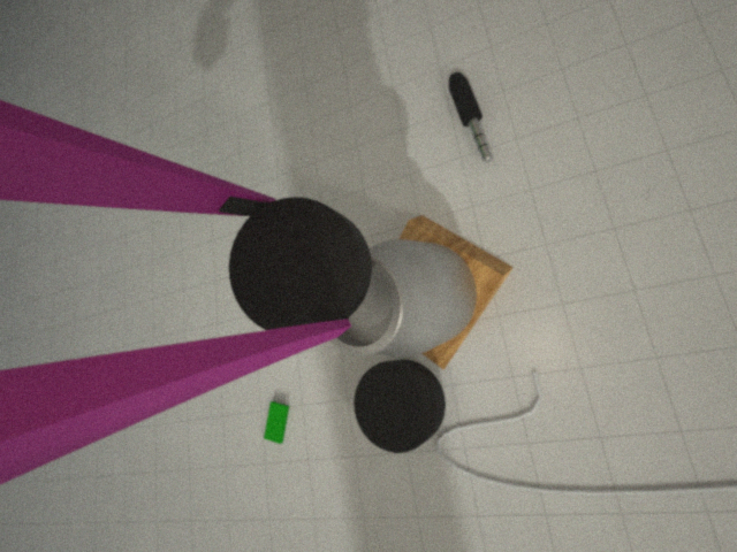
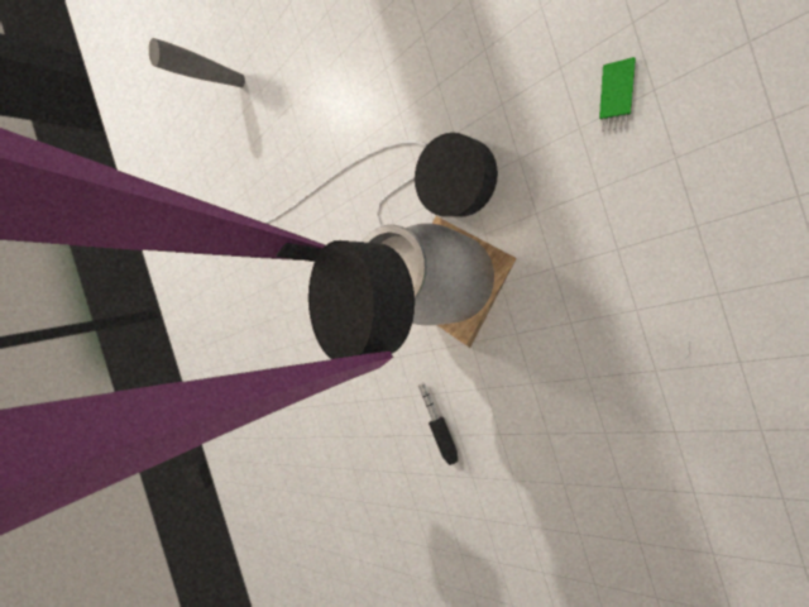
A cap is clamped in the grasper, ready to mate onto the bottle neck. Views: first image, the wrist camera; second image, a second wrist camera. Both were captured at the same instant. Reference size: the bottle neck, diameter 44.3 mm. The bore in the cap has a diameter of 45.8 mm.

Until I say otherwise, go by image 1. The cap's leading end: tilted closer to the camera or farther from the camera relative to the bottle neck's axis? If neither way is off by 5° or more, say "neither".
Farther
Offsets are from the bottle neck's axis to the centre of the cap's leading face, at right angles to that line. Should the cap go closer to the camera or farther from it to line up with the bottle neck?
Closer
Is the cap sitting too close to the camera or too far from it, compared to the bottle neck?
Too far
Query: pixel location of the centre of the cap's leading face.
(311, 268)
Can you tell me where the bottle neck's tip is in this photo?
(355, 304)
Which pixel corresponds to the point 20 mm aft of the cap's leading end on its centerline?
(292, 266)
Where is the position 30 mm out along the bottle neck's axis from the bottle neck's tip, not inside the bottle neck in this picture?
(312, 311)
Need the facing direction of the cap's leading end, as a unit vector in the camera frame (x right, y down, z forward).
[0.22, 0.05, 0.98]
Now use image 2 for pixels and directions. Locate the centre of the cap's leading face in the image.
(376, 300)
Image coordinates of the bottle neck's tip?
(386, 268)
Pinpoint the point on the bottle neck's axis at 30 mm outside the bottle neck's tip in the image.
(347, 263)
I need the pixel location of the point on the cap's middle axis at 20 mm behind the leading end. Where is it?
(337, 302)
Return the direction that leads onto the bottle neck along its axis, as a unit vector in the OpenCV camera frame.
[0.51, 0.00, 0.86]
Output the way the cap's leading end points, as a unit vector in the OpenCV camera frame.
[0.75, -0.05, 0.66]
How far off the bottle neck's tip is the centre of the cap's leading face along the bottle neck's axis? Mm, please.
20.0 mm
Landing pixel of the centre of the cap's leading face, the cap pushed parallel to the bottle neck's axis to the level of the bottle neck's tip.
(400, 300)
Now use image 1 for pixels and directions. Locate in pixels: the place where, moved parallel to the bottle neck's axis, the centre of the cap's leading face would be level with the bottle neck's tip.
(339, 268)
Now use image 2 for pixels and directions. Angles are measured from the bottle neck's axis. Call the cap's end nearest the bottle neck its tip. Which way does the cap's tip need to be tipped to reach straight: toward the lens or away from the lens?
Away from the lens, by 17.6°.
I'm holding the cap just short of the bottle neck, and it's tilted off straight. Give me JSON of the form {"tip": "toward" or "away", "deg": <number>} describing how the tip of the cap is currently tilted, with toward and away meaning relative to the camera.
{"tip": "toward", "deg": 17.6}
